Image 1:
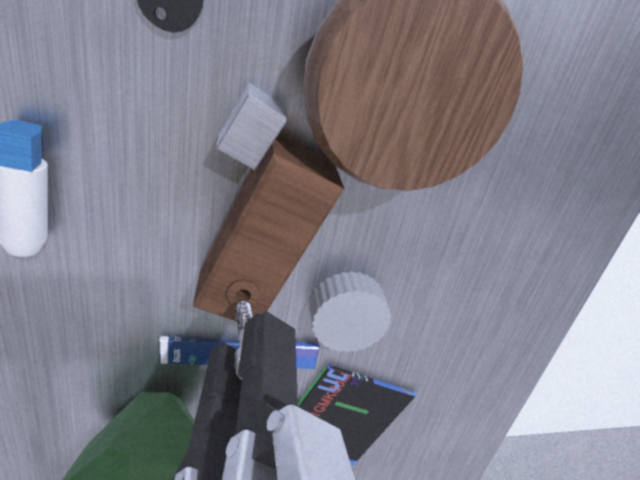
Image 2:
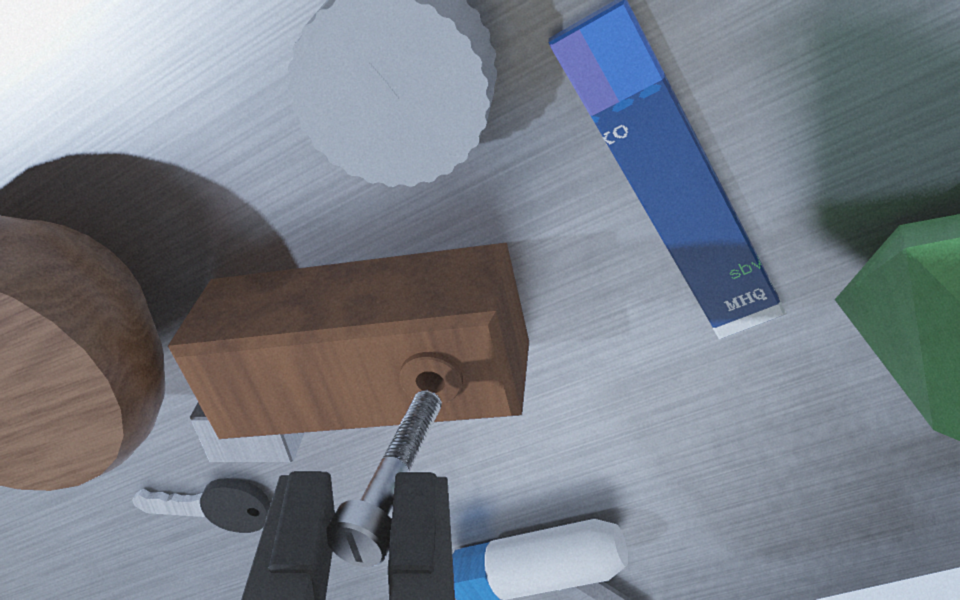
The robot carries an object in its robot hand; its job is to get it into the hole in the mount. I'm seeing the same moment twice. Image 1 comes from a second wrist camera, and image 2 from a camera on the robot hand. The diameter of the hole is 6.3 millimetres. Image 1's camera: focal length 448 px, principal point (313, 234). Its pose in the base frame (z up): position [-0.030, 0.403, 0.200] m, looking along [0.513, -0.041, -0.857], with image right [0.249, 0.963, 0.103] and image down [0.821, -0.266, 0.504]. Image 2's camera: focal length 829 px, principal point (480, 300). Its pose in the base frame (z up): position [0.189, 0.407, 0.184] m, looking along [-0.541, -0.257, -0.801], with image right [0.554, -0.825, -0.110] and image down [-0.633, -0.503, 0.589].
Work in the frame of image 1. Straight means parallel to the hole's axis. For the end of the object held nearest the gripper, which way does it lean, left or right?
right
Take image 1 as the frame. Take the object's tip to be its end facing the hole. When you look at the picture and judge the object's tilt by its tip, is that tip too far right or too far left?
The tip is too far left.
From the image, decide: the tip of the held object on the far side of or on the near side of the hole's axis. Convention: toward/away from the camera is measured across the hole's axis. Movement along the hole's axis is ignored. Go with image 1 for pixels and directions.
Far side
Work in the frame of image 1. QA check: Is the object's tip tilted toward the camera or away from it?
The tip is tilted 9° away from the camera.
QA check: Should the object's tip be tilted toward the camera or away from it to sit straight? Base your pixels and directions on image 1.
The tip should be tilted 9° toward the camera.
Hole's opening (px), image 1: (243, 295)
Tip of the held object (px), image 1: (242, 307)
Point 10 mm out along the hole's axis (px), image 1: (242, 311)
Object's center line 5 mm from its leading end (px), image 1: (243, 314)
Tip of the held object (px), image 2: (428, 400)
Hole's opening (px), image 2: (430, 382)
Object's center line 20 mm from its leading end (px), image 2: (392, 470)
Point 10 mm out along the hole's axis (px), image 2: (422, 415)
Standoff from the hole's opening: 6 mm
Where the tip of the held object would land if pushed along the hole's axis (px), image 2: (433, 380)
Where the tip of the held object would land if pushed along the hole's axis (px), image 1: (243, 297)
